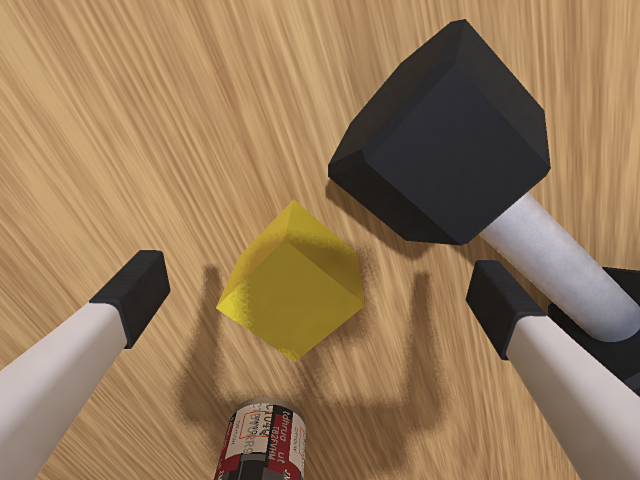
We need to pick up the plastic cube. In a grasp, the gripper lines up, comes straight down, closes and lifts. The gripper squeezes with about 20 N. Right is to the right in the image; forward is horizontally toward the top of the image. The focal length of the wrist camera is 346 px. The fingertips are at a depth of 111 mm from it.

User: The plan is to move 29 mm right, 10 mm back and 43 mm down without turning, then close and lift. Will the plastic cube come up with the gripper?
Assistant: No
